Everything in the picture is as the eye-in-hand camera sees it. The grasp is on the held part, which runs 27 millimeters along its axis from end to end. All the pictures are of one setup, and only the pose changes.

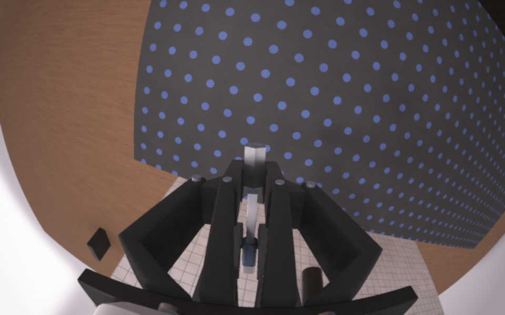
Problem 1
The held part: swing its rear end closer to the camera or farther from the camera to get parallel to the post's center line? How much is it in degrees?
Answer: 0.0°
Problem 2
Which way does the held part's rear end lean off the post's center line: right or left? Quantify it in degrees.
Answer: 0.0°
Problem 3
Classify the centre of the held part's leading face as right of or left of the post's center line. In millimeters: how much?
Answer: 0.0 mm
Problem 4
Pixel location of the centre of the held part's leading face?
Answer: (253, 184)
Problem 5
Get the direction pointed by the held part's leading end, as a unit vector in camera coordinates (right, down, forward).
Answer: [-0.05, 0.95, 0.32]

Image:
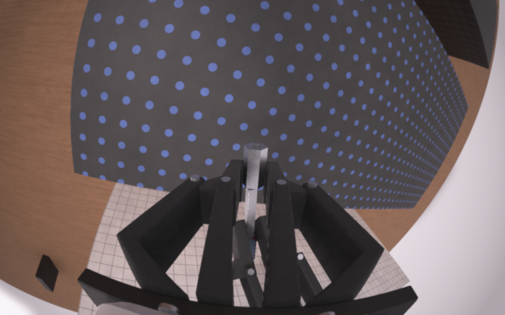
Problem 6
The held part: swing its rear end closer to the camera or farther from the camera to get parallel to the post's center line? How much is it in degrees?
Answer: farther, 2.5°
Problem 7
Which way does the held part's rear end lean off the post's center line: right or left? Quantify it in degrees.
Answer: right, 0.5°
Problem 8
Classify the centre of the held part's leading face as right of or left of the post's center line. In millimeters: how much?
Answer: right, 0.9 mm
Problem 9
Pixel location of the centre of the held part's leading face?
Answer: (253, 184)
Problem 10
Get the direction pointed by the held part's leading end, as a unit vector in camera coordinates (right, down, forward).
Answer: [-0.06, 0.92, 0.39]

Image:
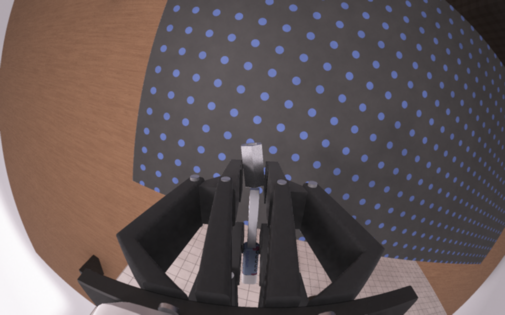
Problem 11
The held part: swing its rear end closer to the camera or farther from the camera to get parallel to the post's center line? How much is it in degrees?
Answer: farther, 5.2°
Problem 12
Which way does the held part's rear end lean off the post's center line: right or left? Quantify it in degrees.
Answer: left, 8.1°
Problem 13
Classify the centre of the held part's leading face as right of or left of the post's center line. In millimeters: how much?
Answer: 0.0 mm
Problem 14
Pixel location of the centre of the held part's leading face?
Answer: (255, 184)
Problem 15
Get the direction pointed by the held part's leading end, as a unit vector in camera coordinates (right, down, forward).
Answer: [0.09, 0.97, 0.22]

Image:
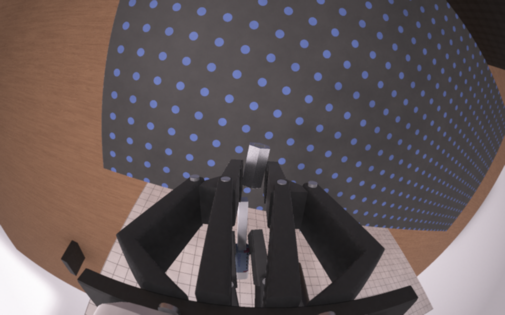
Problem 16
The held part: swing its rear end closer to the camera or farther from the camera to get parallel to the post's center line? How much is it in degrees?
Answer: closer, 1.3°
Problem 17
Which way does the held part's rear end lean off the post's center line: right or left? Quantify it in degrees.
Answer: right, 8.4°
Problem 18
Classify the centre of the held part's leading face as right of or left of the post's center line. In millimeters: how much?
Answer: right, 5.0 mm
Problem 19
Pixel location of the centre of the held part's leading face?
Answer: (251, 184)
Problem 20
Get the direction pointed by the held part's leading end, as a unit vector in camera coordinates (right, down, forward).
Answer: [-0.19, 0.94, 0.29]

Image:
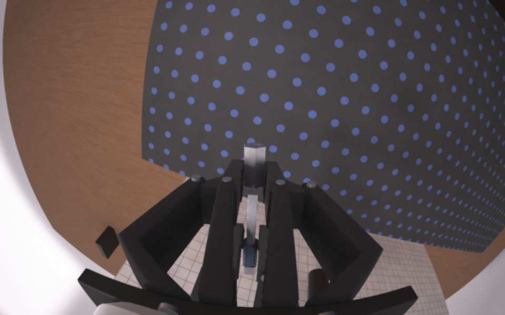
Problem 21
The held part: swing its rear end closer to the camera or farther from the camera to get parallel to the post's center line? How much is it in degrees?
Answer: farther, 0.1°
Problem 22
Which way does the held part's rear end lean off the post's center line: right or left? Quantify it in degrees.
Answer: left, 1.1°
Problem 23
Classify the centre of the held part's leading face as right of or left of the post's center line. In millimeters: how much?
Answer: right, 0.1 mm
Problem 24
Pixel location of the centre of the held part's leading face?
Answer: (253, 184)
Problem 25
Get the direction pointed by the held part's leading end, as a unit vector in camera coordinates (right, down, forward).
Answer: [-0.02, 0.95, 0.32]

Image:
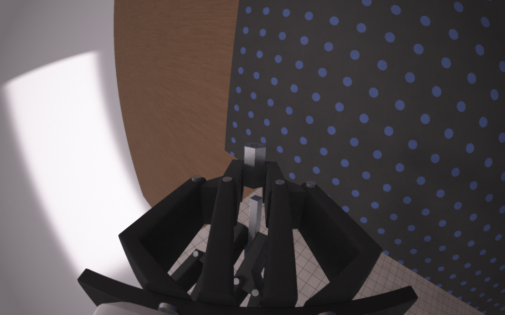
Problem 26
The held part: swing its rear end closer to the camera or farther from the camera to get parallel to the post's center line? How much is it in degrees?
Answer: 0.0°
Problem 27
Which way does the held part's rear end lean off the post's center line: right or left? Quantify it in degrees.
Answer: 0.0°
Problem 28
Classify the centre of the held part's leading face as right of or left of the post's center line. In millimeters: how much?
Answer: left, 2.5 mm
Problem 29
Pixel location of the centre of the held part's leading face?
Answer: (253, 184)
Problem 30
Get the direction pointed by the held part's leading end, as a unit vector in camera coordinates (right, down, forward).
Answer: [-0.05, 0.95, 0.32]

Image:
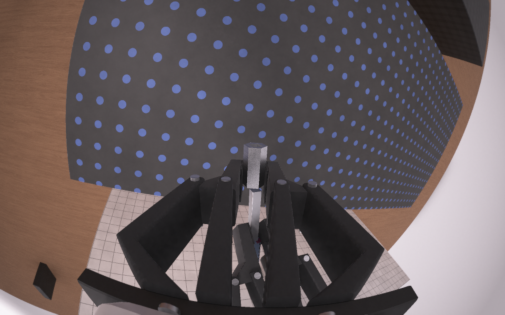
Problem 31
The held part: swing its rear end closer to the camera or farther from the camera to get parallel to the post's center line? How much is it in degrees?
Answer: closer, 0.5°
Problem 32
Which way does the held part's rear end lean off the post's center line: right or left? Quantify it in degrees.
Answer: right, 0.4°
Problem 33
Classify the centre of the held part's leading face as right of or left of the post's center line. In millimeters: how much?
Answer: left, 1.6 mm
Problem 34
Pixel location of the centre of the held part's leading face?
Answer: (253, 184)
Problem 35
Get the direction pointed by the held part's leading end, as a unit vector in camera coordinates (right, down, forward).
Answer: [-0.05, 0.95, 0.32]

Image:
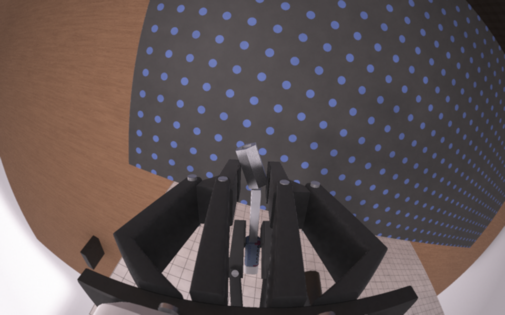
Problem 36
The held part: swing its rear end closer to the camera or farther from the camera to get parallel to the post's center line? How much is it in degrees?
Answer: farther, 1.2°
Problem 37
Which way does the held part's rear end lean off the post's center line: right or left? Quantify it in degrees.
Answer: left, 20.3°
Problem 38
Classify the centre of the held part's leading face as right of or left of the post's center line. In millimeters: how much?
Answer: right, 1.3 mm
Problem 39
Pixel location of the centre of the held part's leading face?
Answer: (258, 184)
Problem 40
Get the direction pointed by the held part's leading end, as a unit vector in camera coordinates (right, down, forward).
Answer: [0.30, 0.91, 0.27]
